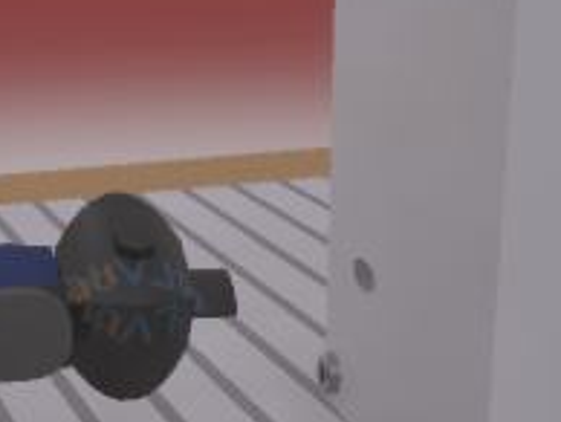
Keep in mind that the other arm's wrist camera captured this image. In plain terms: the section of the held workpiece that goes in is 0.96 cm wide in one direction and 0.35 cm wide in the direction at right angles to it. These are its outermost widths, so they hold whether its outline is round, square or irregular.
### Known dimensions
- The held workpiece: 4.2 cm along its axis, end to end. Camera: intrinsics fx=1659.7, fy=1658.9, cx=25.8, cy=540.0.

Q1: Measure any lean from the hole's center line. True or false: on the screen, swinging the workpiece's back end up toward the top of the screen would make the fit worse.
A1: True
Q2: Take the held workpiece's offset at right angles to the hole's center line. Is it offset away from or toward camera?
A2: Toward
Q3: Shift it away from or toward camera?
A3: Away
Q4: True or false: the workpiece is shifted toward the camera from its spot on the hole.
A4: True
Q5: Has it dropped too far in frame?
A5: Yes
